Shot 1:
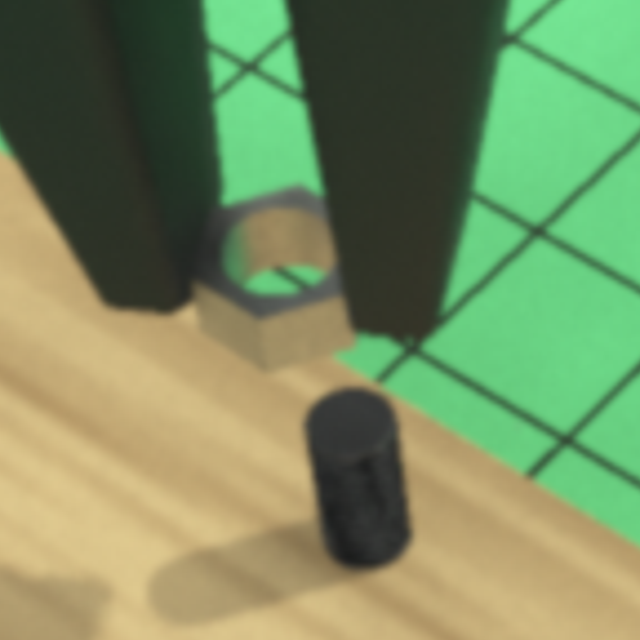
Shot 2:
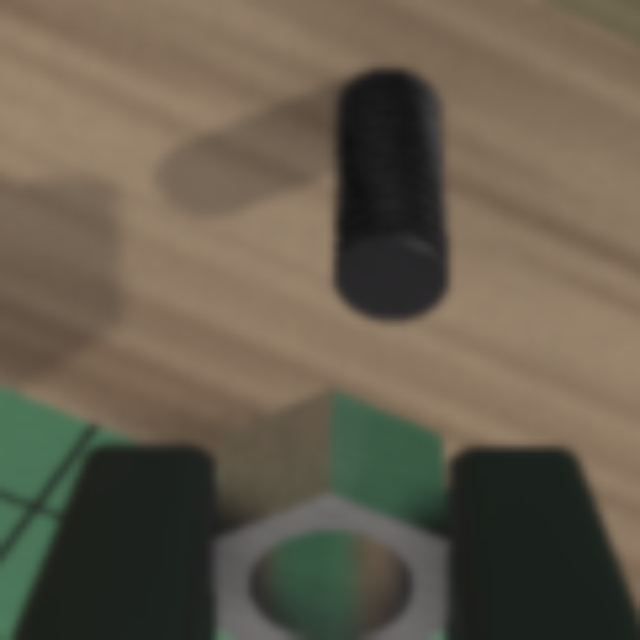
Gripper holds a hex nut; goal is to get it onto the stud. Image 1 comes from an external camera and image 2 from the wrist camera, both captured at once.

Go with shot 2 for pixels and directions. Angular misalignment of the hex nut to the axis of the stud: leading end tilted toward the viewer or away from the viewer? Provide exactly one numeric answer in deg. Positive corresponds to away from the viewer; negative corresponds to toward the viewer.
0

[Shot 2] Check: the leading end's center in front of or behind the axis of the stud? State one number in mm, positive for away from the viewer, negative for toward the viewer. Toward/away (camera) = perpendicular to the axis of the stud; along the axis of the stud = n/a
-0.1
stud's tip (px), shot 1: x=350, y=420
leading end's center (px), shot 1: x=288, y=308
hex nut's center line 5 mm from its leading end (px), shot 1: x=279, y=252
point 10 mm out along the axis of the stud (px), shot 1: x=334, y=313
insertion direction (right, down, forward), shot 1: [0.02, 0.63, 0.78]
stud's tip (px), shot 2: x=392, y=282
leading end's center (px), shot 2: x=332, y=472
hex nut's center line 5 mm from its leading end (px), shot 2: x=331, y=584
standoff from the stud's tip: 10.0 mm
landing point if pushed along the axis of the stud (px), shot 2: x=334, y=281
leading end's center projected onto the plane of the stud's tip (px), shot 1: x=305, y=415
